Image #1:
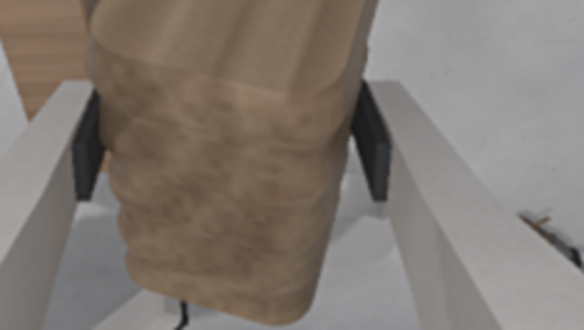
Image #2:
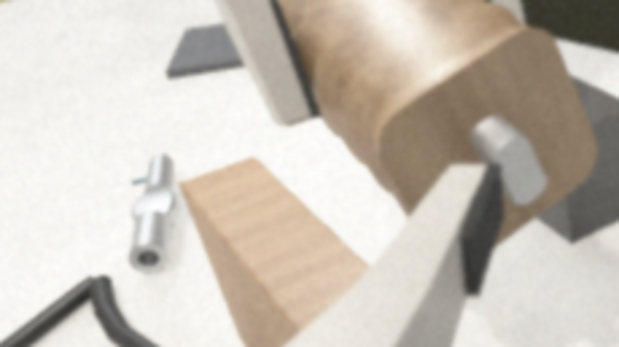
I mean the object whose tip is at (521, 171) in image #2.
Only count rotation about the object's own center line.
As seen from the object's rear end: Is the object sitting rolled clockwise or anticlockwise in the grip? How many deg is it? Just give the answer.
clockwise, 17.4°
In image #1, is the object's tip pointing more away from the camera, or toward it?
away
